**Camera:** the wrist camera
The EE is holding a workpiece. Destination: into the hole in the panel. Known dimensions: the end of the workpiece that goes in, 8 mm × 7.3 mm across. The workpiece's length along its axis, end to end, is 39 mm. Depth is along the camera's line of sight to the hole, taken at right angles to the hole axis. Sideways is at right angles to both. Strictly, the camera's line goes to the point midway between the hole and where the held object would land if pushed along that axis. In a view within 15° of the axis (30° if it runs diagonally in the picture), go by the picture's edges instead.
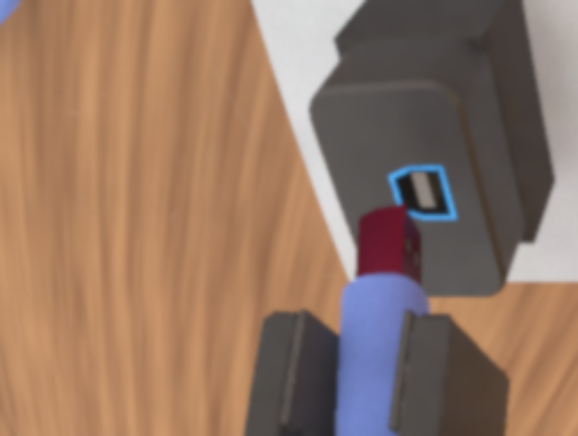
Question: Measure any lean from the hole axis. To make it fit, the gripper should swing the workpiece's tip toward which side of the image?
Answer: Right
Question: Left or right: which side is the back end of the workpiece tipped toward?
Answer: Right
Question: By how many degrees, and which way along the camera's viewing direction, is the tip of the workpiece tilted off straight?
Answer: 8° toward the camera
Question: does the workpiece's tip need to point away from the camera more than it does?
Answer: yes
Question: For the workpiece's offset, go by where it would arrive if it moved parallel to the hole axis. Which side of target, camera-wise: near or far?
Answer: Near.
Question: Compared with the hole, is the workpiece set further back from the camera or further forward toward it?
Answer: Further forward
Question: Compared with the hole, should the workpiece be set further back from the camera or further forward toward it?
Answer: Further back
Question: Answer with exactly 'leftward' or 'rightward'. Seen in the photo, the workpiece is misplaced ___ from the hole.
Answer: leftward
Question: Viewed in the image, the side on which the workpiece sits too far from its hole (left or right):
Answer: Left
